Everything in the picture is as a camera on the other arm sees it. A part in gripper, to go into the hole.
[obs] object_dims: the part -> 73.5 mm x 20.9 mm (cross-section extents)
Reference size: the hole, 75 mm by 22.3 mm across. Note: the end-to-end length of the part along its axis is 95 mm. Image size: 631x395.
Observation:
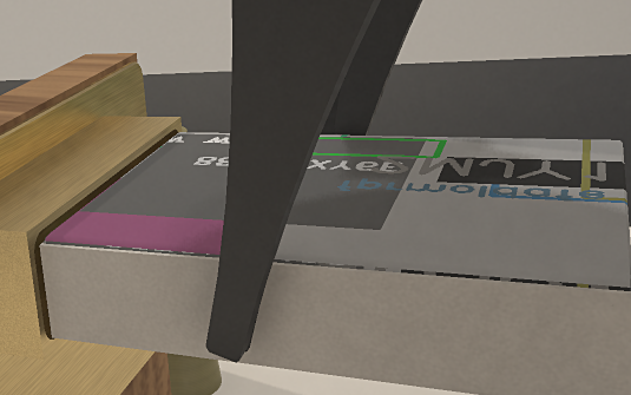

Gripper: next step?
It's lined up and straight, so guide it straight in.
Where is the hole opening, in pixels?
[121, 221]
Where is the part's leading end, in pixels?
[125, 221]
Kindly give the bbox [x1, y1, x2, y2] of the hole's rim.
[32, 125, 186, 347]
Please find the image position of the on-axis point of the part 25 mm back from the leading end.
[235, 228]
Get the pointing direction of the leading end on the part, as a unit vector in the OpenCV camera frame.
[-0.88, -0.02, 0.47]
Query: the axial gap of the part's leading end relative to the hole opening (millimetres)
1.0
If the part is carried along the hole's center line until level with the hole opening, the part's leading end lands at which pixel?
[121, 221]
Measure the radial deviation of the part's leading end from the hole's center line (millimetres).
0.0
